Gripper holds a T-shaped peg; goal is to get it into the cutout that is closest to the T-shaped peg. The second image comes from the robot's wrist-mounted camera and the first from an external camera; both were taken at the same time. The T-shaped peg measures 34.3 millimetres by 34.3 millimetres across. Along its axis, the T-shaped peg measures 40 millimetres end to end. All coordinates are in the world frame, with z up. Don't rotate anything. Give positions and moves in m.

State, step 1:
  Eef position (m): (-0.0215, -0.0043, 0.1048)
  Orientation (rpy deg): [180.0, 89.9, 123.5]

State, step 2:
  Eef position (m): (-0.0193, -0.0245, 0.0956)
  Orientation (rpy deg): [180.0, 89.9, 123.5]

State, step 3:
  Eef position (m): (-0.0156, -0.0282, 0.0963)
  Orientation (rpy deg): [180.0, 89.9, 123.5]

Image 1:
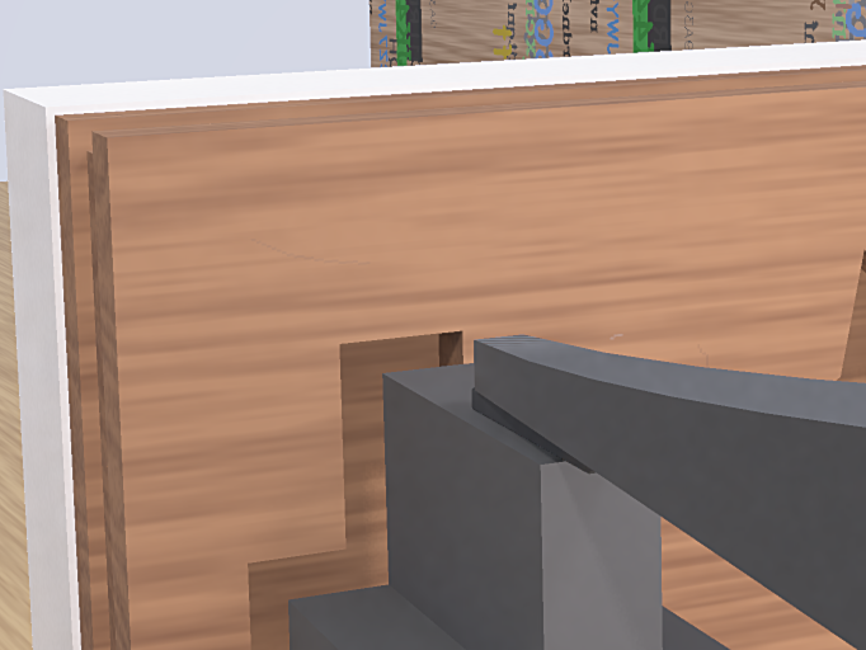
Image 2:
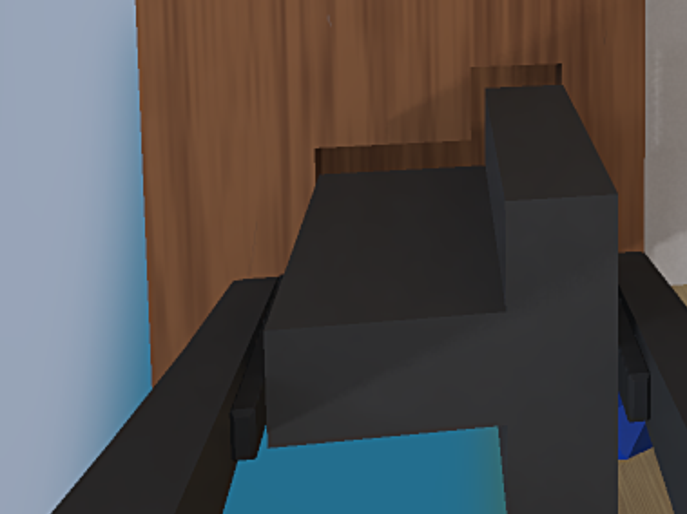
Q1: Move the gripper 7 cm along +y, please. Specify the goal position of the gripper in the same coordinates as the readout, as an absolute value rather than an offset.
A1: (-0.0156, 0.0418, 0.0963)
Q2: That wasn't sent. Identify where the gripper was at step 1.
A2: (-0.0215, -0.0043, 0.1048)
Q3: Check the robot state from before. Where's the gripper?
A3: (-0.0156, -0.0282, 0.0963)
